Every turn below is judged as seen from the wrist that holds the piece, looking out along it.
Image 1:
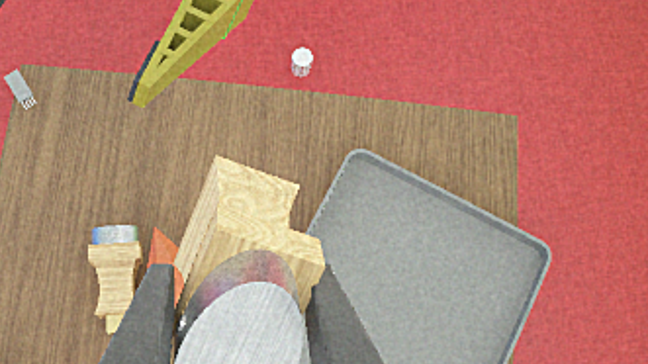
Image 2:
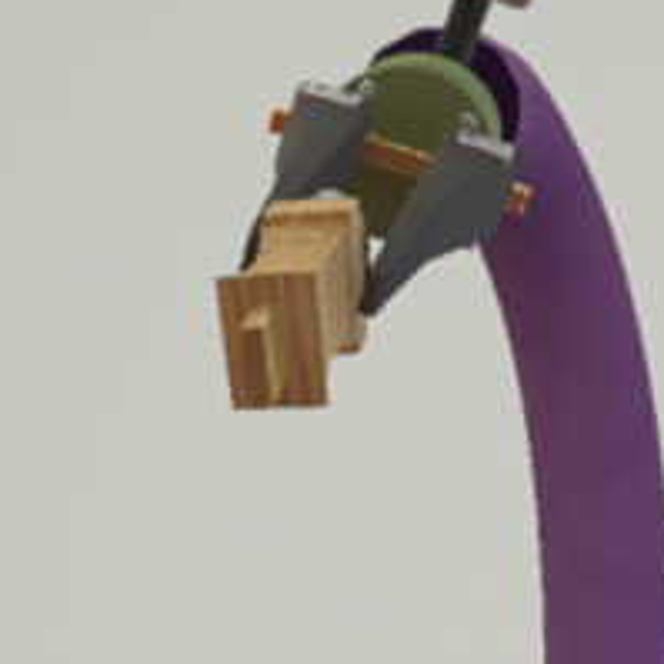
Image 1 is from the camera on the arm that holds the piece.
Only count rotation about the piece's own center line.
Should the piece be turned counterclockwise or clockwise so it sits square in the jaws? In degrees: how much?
21 degrees counterclockwise
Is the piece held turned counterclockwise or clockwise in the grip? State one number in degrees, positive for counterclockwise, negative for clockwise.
-21
